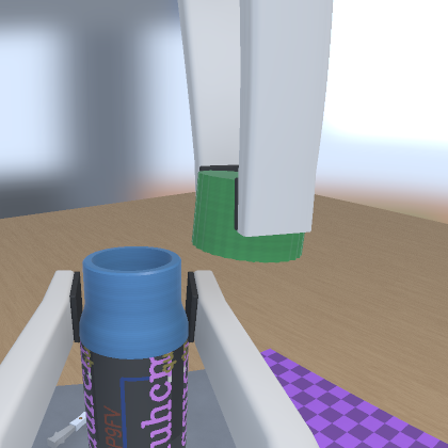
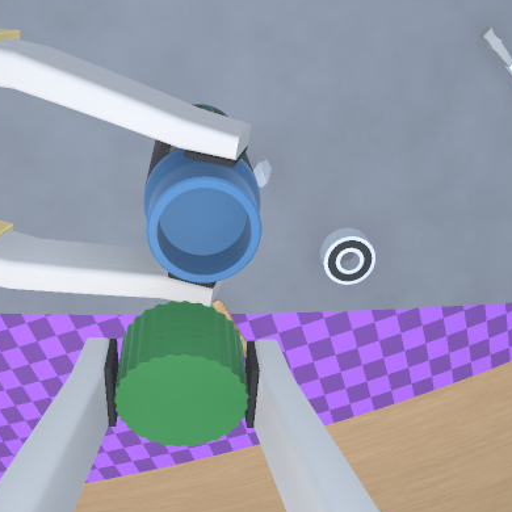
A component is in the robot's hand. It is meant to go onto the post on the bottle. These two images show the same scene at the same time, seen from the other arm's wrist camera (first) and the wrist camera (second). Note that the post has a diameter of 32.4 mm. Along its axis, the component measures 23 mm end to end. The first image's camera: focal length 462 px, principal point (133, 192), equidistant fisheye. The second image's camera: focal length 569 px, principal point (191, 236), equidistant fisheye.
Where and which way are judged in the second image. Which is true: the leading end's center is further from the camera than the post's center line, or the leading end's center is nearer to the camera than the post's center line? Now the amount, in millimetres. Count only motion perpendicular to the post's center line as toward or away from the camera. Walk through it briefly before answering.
The second image: leading end at (182, 349), post at (204, 232)
The first image: leading end at (246, 247), post at (131, 258)
Let g be the gap along the axis, d the offset away from the second image's camera, and s the offset to the right in the second image
s ≈ -7.1 mm
In the second image it looks 34.9 mm out along the axis: 0.39 g + 0.92 d + 0.05 s = 34.9
In the first image it looks 2.2 mm out along the axis: 0.96 g + 0.04 d + 0.28 s = 2.2
Solving: g = 2.8 mm, d = 37.1 mm
So: 37.1 mm further
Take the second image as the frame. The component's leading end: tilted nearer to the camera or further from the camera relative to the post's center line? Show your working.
Leading end at (182, 349)
20 mm back along its center line: (181, 396)
If it were straight, that would be at (181, 390)
The difference has a component of 5.5 px further from the camera
At about 2.78 px/mm, that's 5.5 / 2.78 = 2.0 mm
Its tail end leans asin(2.0 / 20) = 6° that way, so its leading end points nearer to the camera
So: nearer
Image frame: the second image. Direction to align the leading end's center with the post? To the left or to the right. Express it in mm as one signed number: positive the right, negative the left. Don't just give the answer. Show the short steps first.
Leading end at (182, 349), post at (204, 232)
Gap along the axis ≈ 2.8 mm
Pushed straight on, it lands at (182, 344)
Its miss has a component of 24.4 px to the left
Scale that way ≈ 3.42 px/mm
Offset = 24.4 / 3.42 = 7.1 mm
So: +7.1
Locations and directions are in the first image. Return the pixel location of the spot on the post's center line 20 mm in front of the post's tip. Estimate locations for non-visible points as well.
(130, 198)
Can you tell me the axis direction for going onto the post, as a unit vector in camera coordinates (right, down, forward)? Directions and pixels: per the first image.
[0.03, 0.99, 0.14]
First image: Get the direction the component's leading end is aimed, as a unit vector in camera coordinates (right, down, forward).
[-0.07, 0.99, 0.13]
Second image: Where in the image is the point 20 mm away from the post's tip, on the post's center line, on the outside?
(206, 264)
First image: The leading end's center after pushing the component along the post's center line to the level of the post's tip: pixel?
(246, 255)
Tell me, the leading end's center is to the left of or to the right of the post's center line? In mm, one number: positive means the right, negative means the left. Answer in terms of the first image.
+37.8
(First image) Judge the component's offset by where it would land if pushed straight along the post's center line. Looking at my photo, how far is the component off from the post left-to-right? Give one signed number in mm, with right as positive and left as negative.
+37.8 mm
